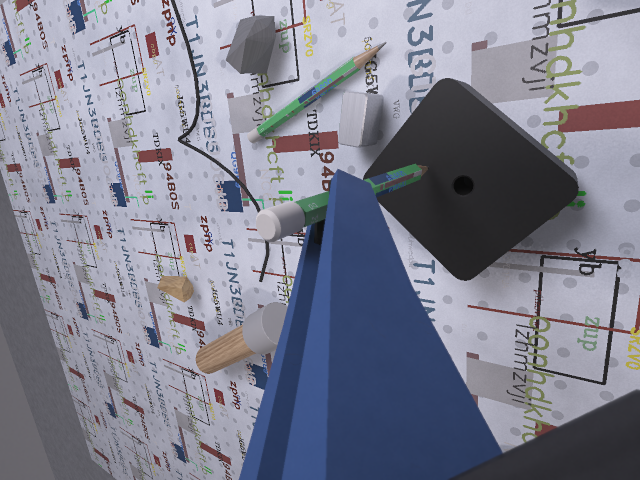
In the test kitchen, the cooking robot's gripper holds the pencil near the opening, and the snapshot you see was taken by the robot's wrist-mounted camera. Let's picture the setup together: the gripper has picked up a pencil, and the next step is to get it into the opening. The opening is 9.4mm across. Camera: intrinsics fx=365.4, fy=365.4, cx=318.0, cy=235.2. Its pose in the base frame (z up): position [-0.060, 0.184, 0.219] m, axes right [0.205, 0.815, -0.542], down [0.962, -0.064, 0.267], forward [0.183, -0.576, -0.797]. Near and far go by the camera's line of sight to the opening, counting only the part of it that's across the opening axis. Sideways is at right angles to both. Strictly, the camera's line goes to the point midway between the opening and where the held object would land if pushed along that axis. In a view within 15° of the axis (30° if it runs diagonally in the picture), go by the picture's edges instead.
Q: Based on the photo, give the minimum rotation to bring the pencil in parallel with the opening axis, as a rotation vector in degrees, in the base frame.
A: [-3, 0, 0]
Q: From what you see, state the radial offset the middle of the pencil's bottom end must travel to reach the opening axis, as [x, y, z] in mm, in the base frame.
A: [12.0, 15.0, 0.0]
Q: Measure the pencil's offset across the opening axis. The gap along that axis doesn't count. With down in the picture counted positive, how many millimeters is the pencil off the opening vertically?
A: -16.3 mm
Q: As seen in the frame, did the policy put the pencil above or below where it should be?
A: Above
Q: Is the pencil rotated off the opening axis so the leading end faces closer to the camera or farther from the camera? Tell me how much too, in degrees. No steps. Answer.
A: 2.6° closer
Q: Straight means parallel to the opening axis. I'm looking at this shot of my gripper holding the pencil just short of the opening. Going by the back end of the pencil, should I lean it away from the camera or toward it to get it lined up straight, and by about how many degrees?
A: Toward the camera, 2.6°
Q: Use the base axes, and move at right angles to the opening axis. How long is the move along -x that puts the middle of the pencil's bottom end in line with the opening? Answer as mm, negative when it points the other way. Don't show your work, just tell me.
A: -12.0
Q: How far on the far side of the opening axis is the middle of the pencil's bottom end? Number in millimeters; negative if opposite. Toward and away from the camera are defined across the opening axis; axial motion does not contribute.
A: 10.2
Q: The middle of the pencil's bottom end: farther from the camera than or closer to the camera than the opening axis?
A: farther
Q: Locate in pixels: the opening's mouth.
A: (462,186)
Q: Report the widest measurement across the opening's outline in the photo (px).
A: 20
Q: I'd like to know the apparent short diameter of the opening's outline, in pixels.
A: 19
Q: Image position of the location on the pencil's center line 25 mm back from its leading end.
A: (409,174)
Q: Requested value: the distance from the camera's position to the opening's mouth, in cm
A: 19.7 cm
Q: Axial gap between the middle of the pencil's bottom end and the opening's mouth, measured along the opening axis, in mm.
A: Unclear when looking along the axis: probably 0 to 13 mm. A side view would help.
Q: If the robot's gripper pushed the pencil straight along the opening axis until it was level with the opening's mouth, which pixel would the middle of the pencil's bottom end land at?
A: (429,167)
